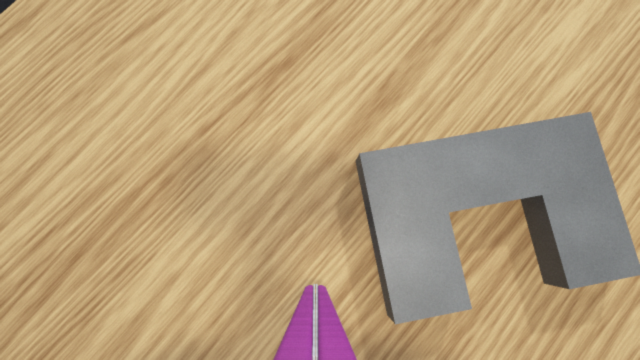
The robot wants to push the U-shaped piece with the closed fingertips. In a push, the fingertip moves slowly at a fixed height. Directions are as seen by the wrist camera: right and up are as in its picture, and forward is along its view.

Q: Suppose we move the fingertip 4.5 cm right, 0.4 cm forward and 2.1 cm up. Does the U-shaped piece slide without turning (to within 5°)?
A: Yes.
